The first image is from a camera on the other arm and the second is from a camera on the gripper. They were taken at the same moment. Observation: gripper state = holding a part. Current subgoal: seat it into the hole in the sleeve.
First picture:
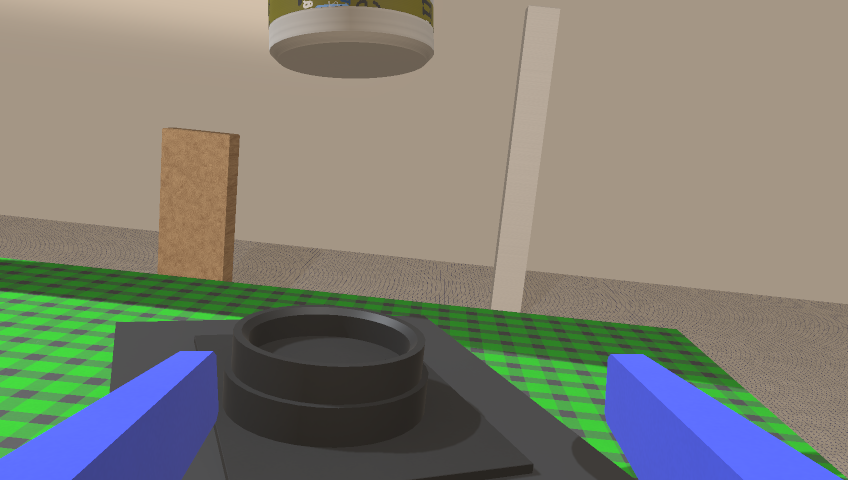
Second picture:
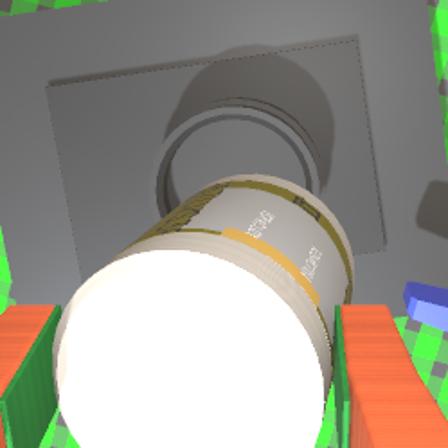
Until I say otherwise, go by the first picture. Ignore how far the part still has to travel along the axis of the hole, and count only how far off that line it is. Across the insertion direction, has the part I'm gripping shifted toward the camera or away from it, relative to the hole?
It has shifted toward the camera.
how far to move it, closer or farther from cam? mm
farther, 12.6 mm
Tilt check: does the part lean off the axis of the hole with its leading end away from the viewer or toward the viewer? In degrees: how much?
9 deg toward
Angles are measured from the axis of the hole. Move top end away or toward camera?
toward
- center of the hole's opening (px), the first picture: x=331, y=331
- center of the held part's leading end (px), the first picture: x=352, y=62
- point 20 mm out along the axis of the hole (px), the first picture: x=336, y=266
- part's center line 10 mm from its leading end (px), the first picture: x=352, y=23
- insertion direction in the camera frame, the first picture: [-0.10, 0.98, 0.18]
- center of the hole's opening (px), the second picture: x=234, y=192
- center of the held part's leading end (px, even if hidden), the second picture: x=258, y=266
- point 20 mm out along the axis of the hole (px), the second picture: x=228, y=204
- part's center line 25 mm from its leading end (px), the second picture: x=227, y=316
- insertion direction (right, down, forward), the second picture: [0.00, -0.11, 0.99]
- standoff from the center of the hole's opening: 77.7 mm
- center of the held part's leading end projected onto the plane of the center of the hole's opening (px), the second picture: x=271, y=197
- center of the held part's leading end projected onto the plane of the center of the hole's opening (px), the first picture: x=330, y=345
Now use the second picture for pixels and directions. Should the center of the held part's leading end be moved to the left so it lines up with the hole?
yes
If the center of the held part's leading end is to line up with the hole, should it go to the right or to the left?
left
